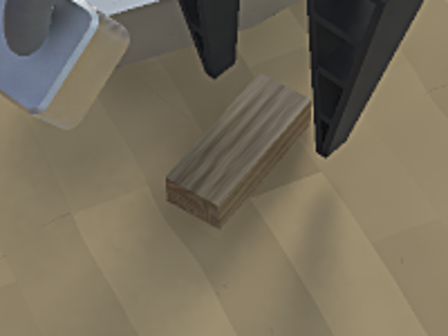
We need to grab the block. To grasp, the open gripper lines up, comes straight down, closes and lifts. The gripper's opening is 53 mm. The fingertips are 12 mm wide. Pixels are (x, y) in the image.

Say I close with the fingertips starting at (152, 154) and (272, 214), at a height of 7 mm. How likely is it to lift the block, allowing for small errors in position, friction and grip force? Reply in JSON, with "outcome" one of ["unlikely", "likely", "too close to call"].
{"outcome": "likely"}
